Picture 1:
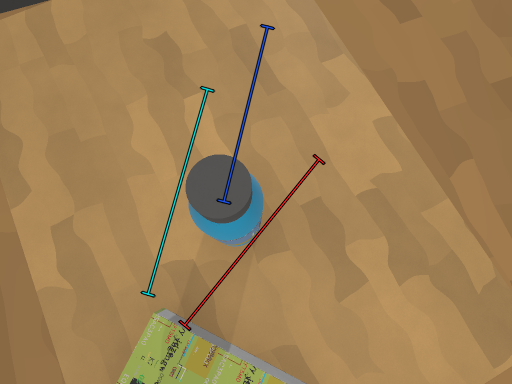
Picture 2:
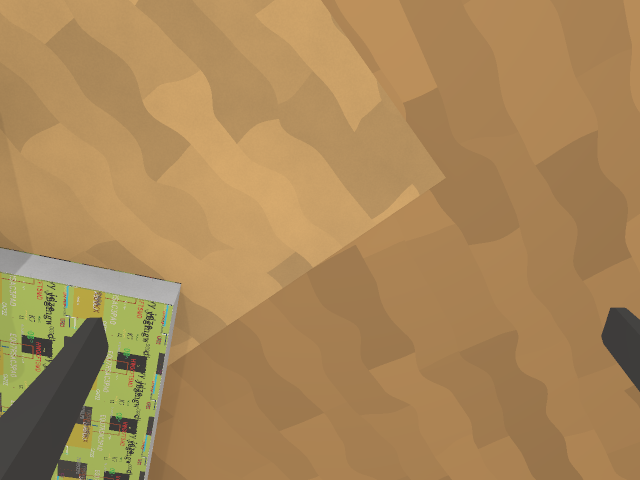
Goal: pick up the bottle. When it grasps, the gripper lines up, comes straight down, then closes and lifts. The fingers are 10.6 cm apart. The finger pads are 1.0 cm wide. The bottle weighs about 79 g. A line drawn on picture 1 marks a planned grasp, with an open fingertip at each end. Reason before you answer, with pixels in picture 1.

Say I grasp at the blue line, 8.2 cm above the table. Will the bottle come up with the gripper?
Open fingertips: (223, 201) and (267, 27)
Way in: a finger hits the bottle at (227, 192).
Answer: No.
